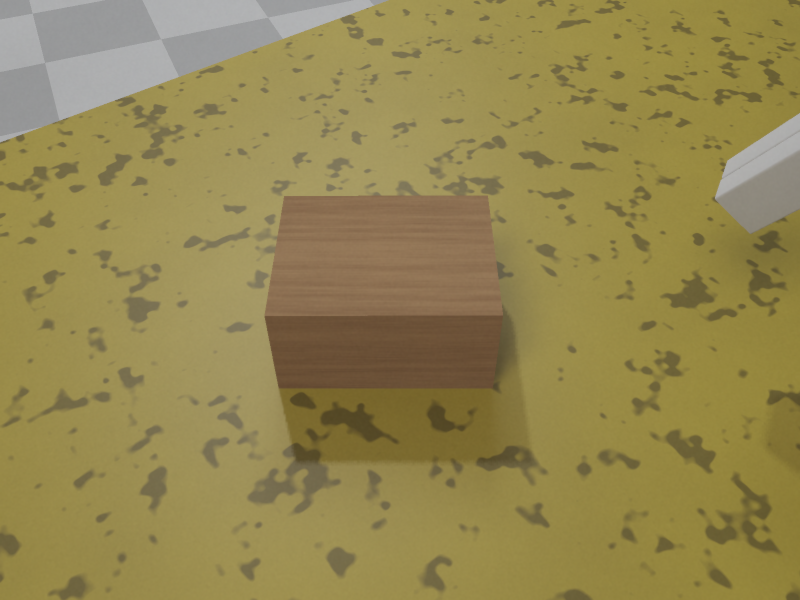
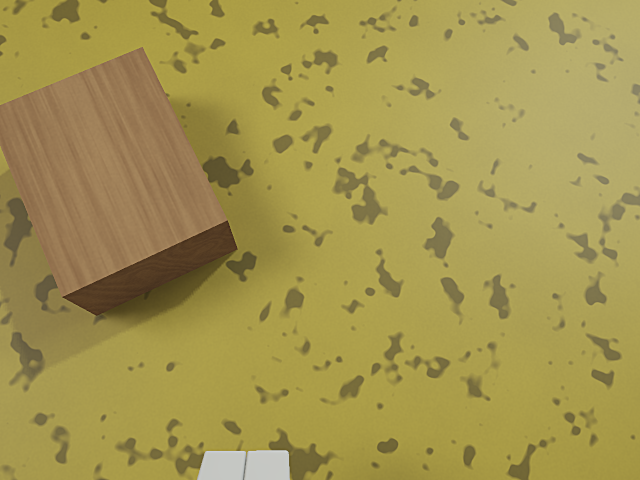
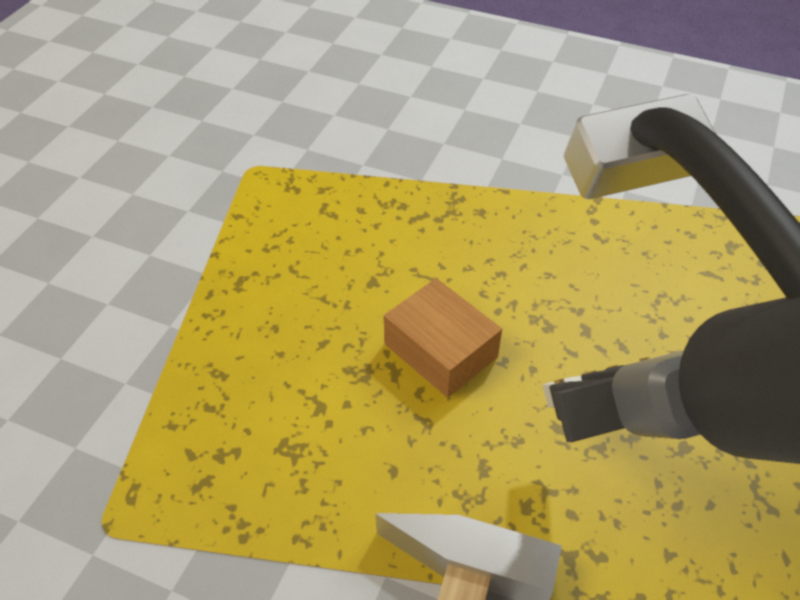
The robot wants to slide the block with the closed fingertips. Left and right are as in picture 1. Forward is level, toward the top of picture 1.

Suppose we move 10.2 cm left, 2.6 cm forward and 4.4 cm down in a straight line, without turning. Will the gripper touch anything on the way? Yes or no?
Yes
